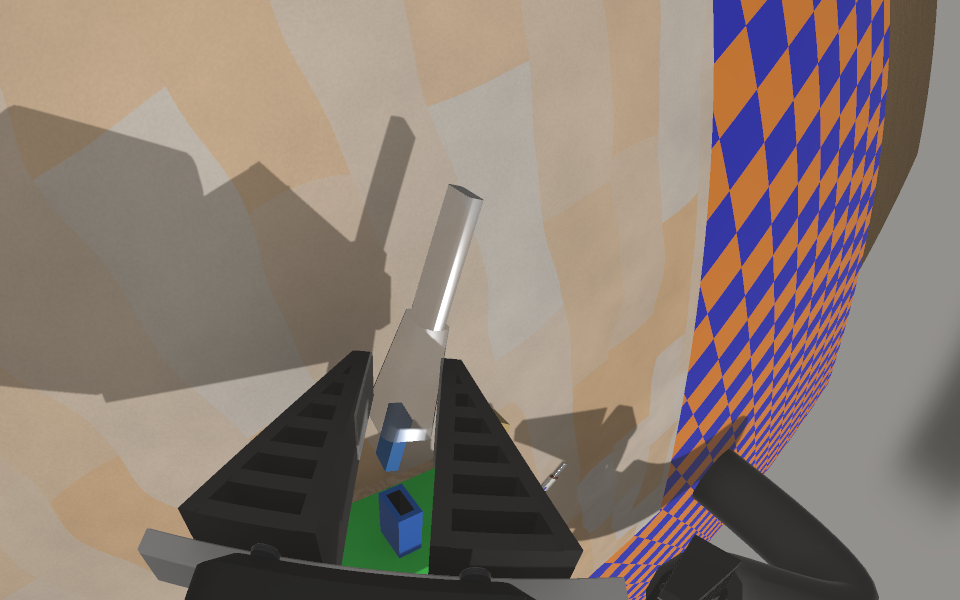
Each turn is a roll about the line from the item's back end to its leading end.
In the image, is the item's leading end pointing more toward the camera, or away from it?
away
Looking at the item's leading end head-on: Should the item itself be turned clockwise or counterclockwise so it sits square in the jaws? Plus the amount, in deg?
counterclockwise, 28.4°
